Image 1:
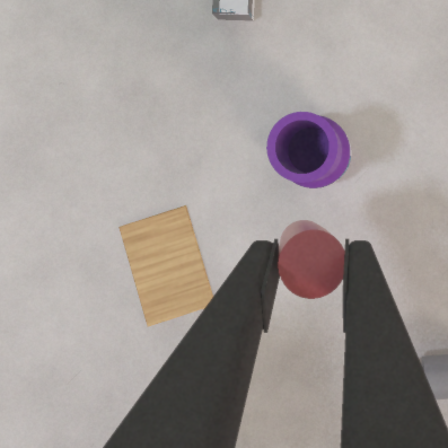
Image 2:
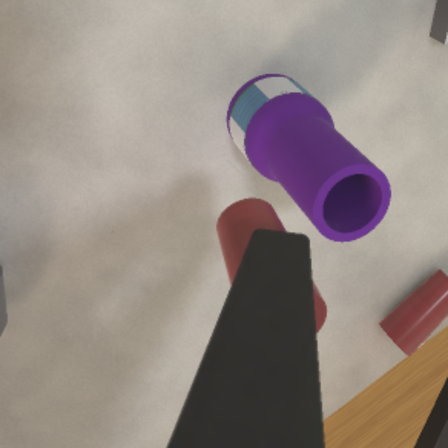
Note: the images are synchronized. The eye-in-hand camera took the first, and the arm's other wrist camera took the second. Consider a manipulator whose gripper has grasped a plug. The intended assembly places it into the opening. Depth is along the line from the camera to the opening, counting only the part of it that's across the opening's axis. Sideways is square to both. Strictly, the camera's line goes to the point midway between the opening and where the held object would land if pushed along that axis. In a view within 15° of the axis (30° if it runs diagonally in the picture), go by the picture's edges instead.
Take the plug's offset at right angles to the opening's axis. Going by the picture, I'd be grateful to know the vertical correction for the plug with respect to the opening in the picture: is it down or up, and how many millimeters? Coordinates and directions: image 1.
Up, 34 mm
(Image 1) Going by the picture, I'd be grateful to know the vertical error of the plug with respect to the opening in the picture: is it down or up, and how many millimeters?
Down, 34 mm
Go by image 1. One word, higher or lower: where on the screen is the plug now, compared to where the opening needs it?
lower
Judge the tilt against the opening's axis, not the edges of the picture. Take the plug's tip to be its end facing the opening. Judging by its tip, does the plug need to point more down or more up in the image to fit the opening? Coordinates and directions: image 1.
down
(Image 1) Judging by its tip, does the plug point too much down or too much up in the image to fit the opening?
up
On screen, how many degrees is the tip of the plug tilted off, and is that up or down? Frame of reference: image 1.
2.6°, up
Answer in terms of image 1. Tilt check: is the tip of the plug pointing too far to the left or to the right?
left
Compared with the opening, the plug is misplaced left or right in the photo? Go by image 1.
Right
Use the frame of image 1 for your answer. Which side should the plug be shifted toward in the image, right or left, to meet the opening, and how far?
Left, 1 mm
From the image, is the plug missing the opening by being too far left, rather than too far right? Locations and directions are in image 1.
No
